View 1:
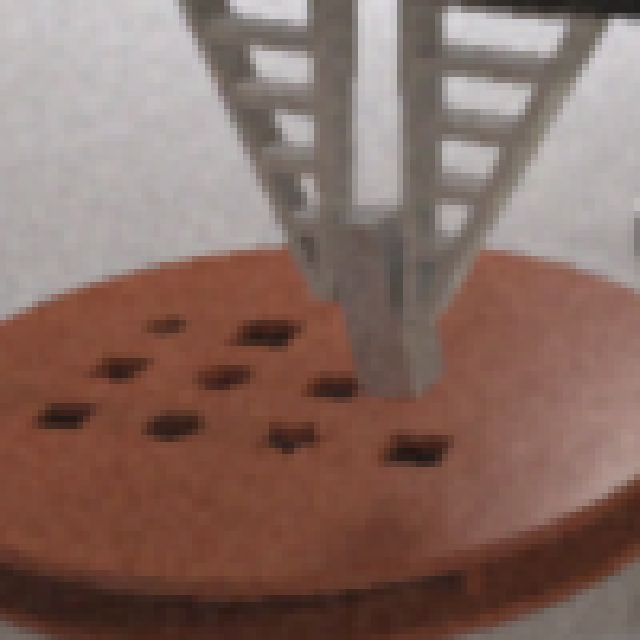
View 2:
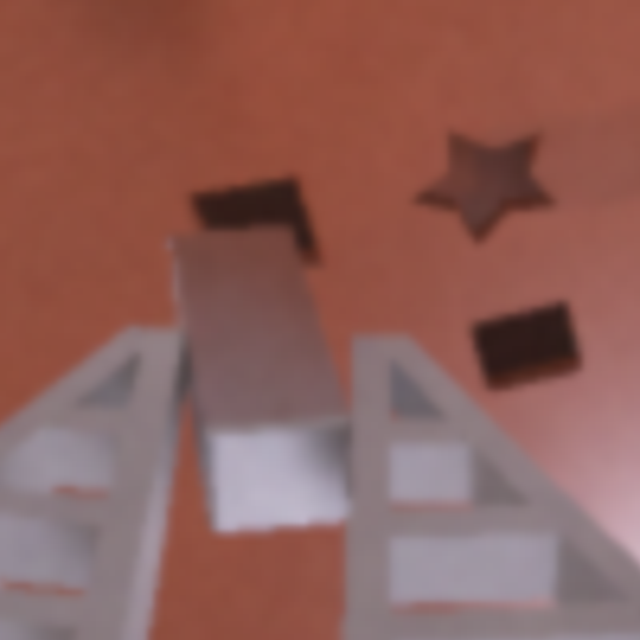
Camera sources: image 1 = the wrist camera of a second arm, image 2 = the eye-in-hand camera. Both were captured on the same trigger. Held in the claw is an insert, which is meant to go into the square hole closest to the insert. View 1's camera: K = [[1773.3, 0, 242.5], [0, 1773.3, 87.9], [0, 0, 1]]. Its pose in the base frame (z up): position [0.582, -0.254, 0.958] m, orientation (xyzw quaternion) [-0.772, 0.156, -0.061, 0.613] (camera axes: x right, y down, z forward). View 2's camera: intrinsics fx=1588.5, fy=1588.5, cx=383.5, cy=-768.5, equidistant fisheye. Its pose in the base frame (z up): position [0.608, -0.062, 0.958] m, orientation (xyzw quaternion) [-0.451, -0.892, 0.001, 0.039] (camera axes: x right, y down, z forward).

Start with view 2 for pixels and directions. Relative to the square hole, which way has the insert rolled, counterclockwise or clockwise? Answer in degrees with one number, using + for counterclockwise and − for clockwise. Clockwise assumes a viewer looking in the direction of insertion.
-12
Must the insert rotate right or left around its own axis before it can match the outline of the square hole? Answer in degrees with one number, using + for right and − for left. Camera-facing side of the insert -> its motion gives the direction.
-12
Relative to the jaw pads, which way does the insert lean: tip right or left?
left
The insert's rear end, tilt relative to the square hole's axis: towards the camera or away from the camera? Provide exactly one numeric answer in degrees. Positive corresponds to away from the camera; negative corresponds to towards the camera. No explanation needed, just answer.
-4
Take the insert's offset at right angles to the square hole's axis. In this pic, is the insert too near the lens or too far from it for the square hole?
Too near
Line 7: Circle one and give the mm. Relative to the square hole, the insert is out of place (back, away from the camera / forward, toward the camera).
Forward, toward the camera, 3.8 mm
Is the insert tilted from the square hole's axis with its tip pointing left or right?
left
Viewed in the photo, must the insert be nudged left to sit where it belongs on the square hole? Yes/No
No
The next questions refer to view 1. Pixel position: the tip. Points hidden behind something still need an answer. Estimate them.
(405, 386)
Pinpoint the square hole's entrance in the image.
(414, 449)
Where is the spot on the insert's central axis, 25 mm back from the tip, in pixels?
(368, 234)
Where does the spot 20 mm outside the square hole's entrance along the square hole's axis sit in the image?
(404, 330)
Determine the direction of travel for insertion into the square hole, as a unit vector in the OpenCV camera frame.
[0.10, 0.97, 0.24]
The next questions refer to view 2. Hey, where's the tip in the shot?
(231, 275)
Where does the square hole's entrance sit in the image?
(255, 230)
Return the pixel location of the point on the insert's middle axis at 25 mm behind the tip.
(274, 450)
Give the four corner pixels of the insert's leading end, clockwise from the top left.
(176, 235), (282, 228), (286, 312), (181, 320)
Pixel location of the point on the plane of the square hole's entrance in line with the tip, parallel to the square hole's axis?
(234, 196)
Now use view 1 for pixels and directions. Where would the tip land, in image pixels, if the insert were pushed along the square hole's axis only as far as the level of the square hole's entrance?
(411, 461)
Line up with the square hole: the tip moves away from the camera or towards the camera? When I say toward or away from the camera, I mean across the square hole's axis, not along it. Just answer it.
away
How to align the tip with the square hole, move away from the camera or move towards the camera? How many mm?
away, 4.2 mm
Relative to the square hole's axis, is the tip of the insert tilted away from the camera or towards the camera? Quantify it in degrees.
0°
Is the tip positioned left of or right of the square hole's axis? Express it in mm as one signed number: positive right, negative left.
-0.6
